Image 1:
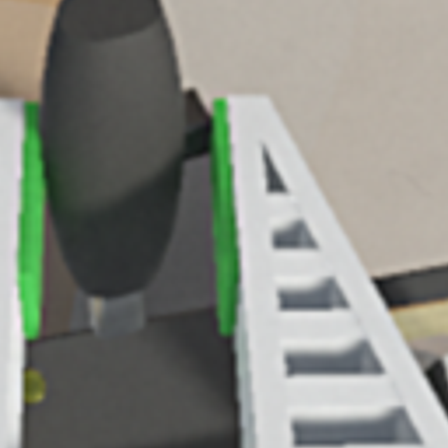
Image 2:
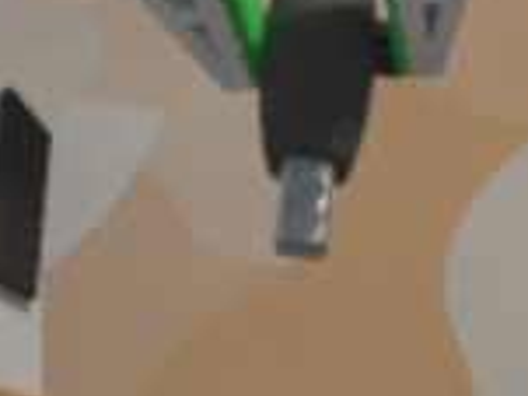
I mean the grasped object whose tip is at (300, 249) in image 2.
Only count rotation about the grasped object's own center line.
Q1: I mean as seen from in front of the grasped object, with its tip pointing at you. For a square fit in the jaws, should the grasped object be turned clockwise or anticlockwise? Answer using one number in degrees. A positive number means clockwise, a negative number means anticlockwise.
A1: -19
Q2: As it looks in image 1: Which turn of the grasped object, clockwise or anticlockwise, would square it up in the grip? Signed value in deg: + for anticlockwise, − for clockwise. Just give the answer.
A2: -19
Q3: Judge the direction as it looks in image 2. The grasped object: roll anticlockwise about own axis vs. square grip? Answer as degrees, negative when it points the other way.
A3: -19
